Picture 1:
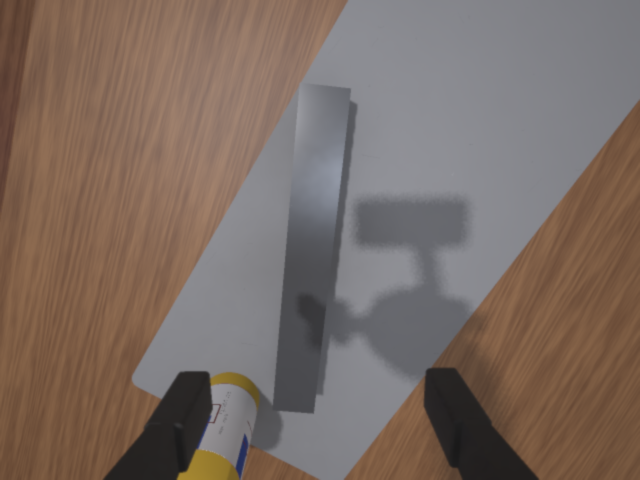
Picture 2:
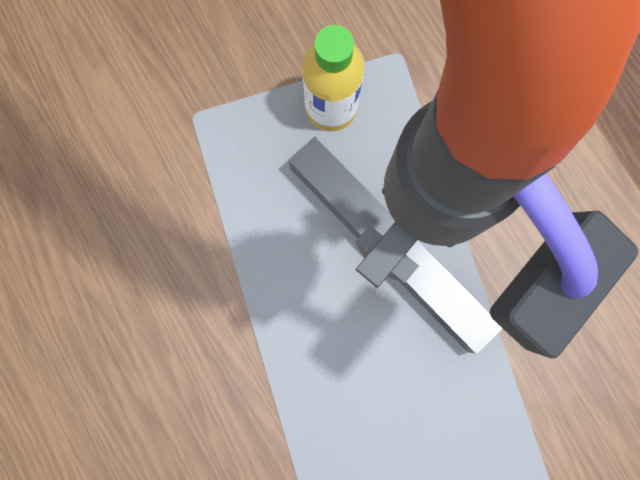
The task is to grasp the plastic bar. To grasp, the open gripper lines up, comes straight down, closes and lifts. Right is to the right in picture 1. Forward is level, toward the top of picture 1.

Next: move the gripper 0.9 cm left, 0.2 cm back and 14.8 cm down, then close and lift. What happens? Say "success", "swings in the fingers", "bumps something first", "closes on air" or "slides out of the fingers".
success

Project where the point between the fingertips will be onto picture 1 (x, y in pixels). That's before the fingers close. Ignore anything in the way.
[303, 260]
